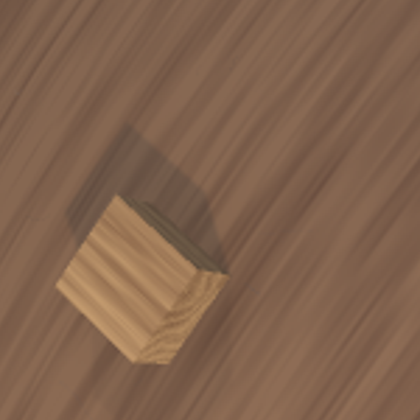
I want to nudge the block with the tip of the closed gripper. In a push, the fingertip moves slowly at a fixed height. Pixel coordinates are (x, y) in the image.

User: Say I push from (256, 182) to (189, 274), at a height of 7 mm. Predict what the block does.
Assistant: It slides, and turns clockwise by about 25° (seen from above).
